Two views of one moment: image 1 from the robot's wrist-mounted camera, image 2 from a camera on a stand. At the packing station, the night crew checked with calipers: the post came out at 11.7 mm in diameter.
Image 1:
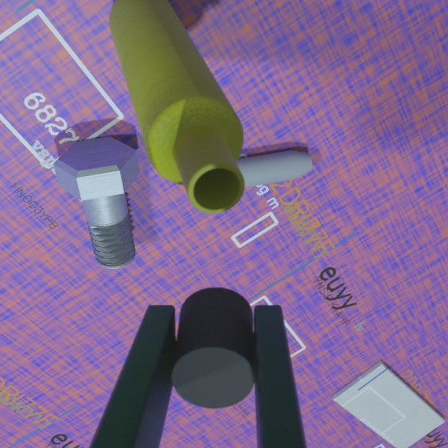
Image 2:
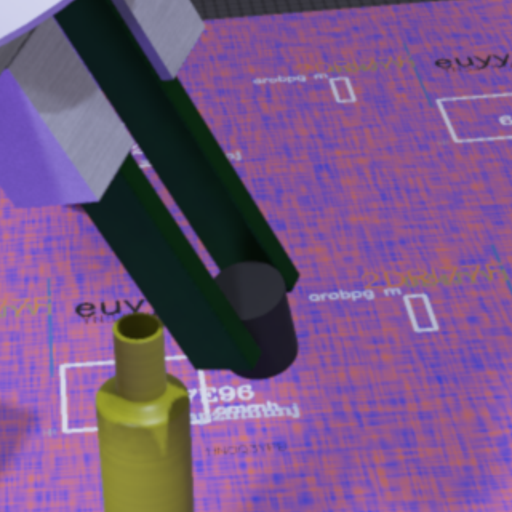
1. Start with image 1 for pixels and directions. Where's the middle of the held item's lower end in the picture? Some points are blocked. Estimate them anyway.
(216, 316)

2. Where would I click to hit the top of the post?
(216, 189)

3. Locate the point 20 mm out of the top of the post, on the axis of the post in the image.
(242, 246)

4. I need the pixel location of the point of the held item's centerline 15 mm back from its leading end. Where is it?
(214, 362)

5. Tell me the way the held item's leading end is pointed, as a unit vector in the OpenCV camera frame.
[0.00, -0.53, 0.85]

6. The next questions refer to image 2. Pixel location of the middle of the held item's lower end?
(261, 351)

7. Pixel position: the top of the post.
(137, 326)

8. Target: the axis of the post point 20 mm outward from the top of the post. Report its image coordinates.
(133, 253)

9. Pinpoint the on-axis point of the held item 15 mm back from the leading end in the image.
(249, 305)

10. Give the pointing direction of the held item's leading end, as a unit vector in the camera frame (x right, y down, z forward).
[0.27, 0.69, 0.68]

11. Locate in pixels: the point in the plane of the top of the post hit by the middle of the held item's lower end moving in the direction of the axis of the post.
(261, 363)

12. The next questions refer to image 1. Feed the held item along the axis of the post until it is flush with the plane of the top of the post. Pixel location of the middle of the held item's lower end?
(213, 306)

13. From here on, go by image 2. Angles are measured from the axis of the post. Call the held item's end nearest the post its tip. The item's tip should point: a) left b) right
a

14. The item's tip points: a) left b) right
b

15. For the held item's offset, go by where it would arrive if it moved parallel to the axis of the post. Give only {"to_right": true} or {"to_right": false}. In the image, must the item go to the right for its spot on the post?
{"to_right": false}

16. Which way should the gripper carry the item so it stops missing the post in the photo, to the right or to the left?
It should carry it to the left.

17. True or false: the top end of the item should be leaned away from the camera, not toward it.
True

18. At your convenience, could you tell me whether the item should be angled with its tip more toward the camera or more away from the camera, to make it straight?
Toward

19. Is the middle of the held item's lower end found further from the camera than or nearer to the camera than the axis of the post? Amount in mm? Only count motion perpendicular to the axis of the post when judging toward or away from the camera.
Nearer, 14.6 mm
